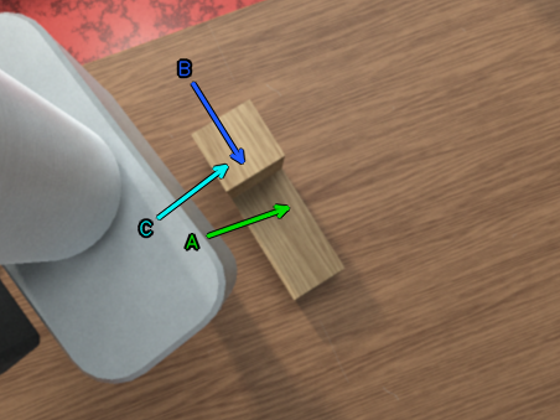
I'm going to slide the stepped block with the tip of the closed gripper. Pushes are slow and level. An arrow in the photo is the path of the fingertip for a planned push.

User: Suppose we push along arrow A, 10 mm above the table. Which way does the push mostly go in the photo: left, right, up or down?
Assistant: right

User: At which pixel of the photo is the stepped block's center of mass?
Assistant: (259, 187)

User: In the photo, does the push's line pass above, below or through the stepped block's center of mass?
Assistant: Below it

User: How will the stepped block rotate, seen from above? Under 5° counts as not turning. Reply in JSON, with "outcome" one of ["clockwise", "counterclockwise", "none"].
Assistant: {"outcome": "counterclockwise"}
